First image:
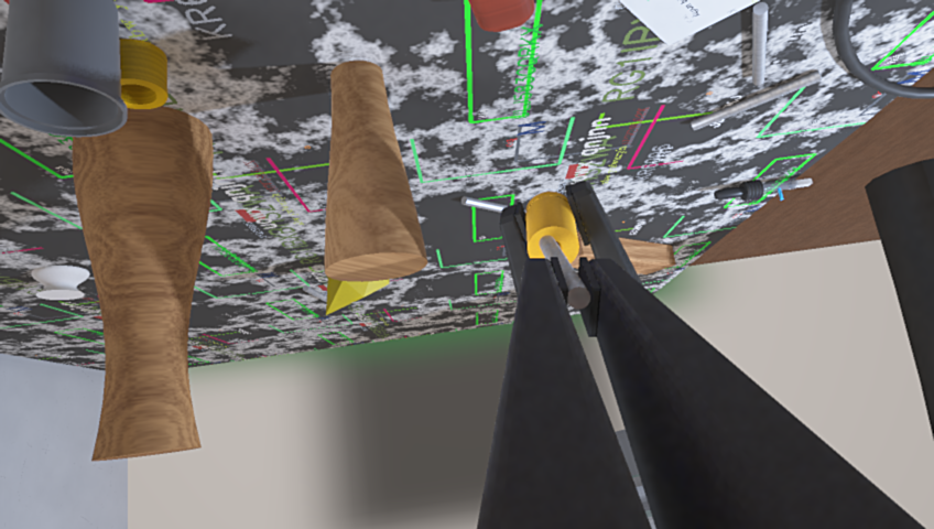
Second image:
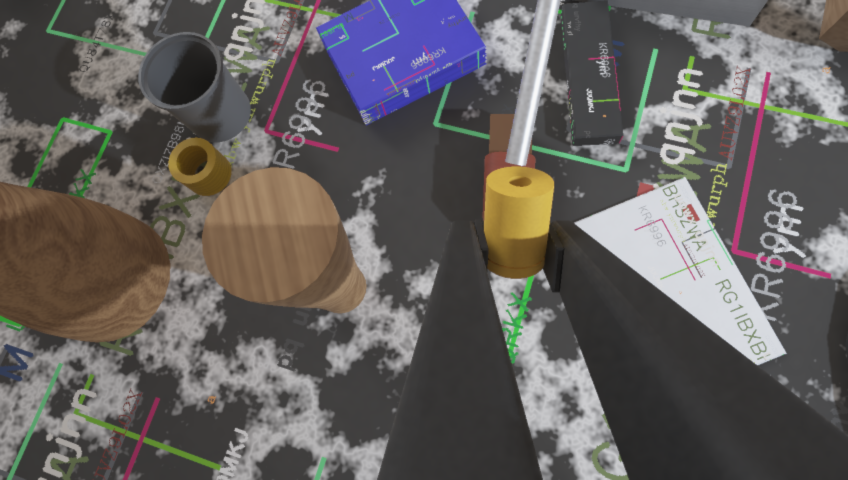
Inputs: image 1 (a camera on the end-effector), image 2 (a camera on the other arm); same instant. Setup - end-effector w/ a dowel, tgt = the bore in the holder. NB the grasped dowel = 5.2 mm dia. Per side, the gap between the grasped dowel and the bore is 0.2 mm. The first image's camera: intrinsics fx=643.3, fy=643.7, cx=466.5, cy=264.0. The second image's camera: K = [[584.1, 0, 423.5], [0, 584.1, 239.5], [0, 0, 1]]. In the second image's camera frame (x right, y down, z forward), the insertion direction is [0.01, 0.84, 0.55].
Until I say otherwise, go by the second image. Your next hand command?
Swing the dowel's rear end 7° left and 20° to the near side, pivoting on its tip. Shift the dowel 0.0015 m right and 0.0041 m to the near side. Then slide it straight in.
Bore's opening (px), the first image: [553, 248]
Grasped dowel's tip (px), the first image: [547, 243]
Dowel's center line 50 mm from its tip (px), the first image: [571, 284]
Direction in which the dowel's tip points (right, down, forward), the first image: [0.01, -0.23, 0.97]
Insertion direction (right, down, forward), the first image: [0.05, -0.57, 0.82]
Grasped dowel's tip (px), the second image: [515, 163]
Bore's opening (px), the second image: [520, 181]
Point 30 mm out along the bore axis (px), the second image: [531, 56]
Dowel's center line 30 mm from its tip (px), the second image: [541, 36]
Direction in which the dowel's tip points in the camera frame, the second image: [-0.16, 0.96, 0.24]
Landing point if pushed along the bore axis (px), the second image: [514, 173]
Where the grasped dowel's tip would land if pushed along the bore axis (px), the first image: [546, 238]
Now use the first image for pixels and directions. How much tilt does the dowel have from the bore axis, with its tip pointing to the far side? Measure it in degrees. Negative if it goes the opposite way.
21
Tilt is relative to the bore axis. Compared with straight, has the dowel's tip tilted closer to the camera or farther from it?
Farther from the camera.
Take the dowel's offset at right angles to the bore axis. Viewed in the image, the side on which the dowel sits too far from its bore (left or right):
Left
